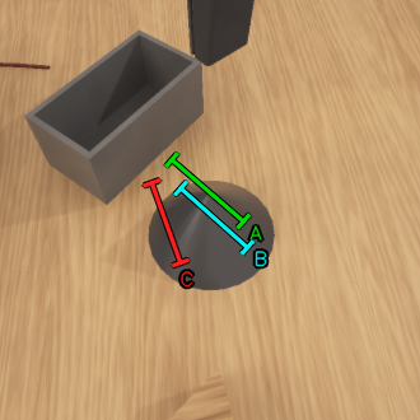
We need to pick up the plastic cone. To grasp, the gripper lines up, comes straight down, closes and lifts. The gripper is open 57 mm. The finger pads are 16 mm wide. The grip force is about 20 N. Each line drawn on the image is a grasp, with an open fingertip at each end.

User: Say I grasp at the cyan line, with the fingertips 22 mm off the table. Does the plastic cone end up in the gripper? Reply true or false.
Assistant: false
